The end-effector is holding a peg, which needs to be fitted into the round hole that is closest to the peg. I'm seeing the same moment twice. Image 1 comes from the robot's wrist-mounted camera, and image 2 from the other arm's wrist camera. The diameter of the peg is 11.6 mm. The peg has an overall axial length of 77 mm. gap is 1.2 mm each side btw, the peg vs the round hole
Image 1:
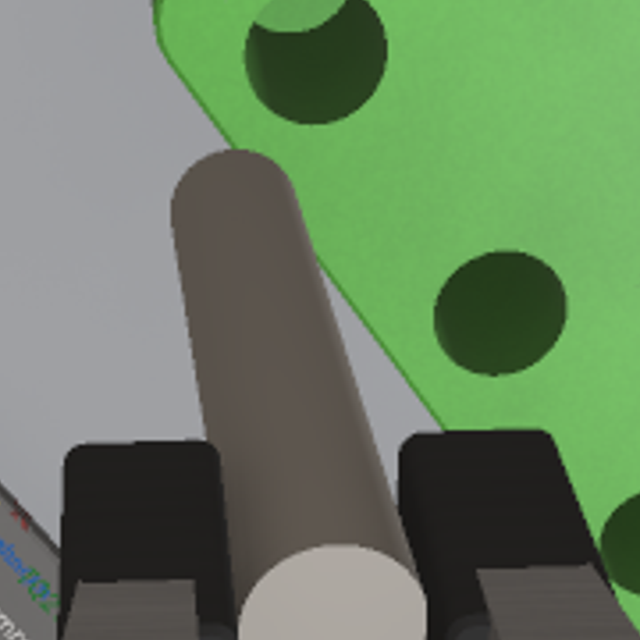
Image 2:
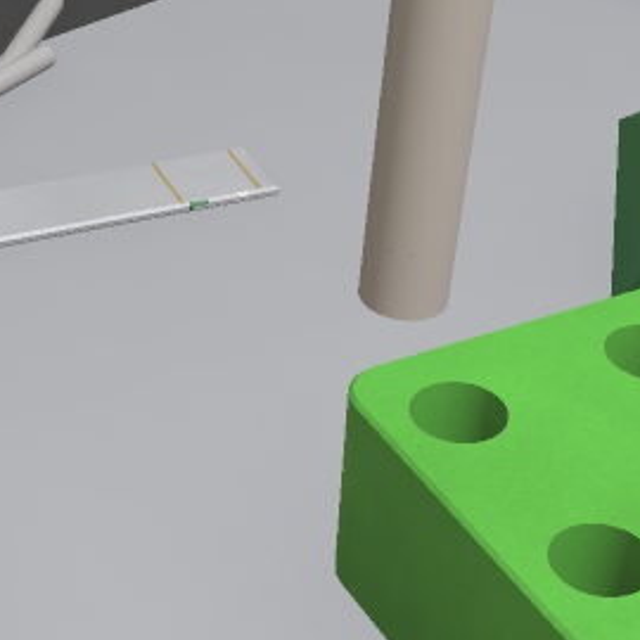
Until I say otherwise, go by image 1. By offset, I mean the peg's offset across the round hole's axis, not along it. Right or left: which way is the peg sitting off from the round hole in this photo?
left

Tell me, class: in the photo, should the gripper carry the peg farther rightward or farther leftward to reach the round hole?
It should carry it farther rightward.

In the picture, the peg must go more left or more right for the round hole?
More right

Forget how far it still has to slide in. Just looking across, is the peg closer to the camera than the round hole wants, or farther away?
farther away

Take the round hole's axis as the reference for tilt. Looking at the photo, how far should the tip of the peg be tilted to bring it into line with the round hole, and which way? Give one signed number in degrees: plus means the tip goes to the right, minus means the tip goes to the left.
2°

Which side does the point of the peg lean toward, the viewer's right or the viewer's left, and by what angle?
The viewer's left, 2°

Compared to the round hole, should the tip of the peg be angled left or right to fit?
Right.
